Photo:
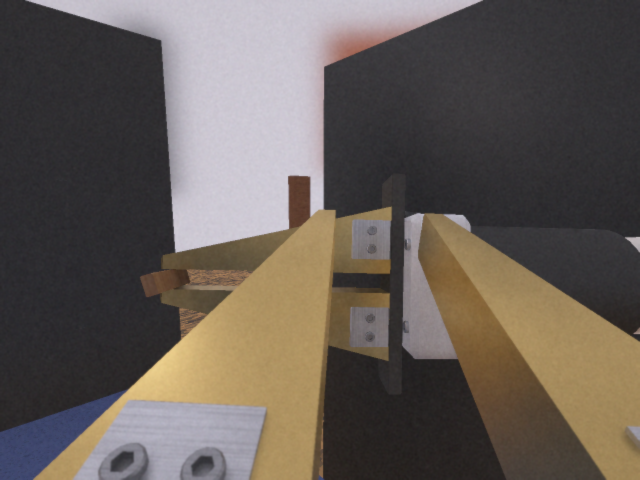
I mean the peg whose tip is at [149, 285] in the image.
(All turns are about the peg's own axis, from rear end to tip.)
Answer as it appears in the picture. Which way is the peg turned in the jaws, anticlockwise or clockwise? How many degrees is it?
anticlockwise, 18 deg
